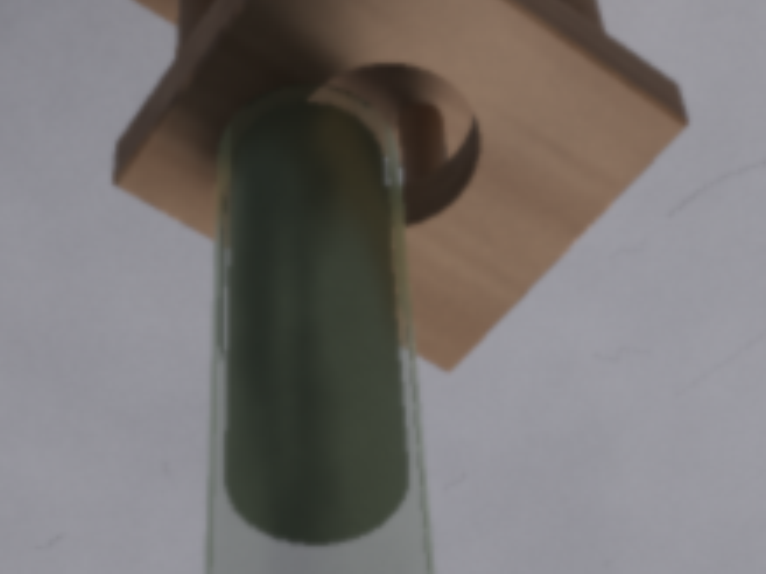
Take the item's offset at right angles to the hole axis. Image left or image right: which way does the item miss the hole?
Image left

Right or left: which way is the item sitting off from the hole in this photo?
left
